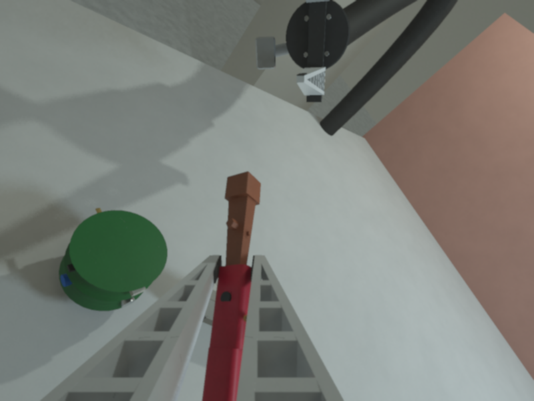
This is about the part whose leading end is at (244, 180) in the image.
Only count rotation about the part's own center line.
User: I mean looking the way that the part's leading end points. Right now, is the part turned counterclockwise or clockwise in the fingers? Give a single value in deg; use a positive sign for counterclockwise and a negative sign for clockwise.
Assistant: 28.7
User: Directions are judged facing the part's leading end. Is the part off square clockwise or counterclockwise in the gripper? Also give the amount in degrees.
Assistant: 28.7° clockwise
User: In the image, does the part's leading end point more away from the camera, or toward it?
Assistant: Away
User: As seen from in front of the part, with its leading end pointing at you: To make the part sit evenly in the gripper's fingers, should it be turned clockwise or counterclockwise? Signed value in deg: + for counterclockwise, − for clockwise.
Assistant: 28.7
